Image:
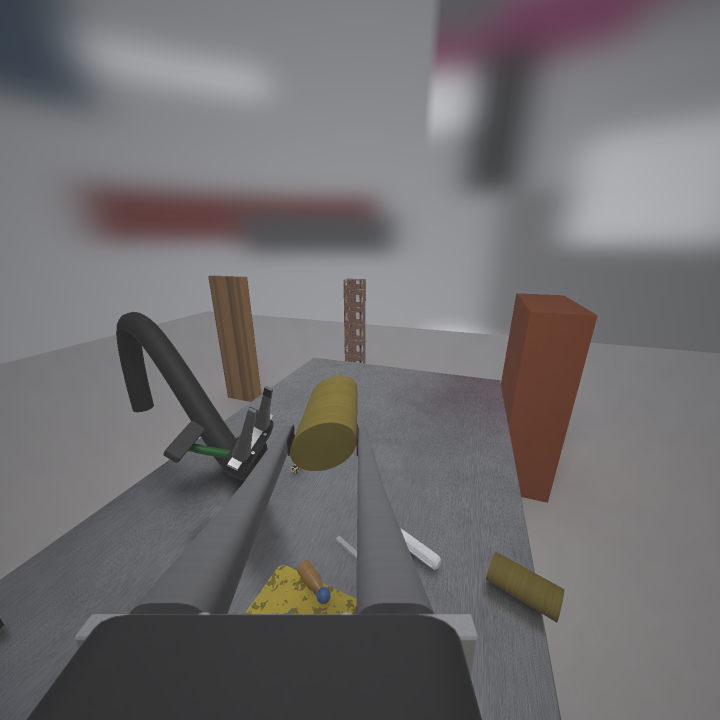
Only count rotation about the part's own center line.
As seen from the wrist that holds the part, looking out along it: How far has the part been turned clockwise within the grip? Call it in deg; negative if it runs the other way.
-26
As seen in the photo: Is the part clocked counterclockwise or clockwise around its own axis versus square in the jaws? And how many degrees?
counterclockwise, 26°
